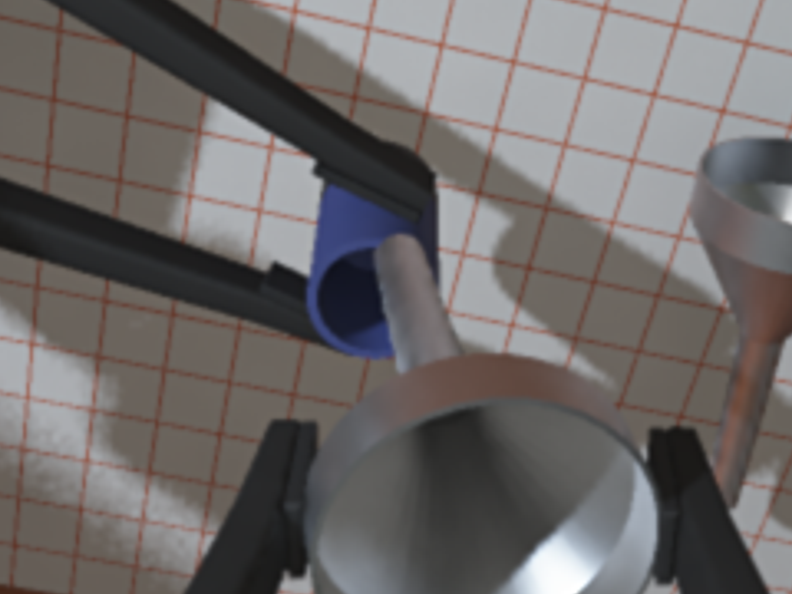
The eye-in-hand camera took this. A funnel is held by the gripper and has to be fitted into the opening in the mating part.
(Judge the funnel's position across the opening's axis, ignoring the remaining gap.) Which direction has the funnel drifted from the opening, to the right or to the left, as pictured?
It has drifted to the right.

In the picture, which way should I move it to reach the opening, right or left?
left

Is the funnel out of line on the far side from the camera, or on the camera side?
On the camera side, 11.3 mm.

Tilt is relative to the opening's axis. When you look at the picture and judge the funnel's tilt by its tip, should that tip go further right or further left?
The tip should go further right.

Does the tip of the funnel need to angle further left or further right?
Further right

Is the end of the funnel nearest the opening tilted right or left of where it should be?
left
